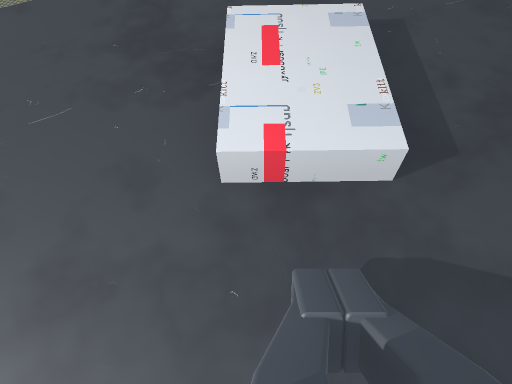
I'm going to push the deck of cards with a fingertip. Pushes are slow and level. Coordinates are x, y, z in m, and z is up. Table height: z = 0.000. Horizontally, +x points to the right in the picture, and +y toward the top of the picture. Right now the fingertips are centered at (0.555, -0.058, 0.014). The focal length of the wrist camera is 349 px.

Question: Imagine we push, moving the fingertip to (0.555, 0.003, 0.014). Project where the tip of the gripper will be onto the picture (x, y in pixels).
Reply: (307, 141)

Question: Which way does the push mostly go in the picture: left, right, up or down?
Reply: up

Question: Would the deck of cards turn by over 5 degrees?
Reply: No
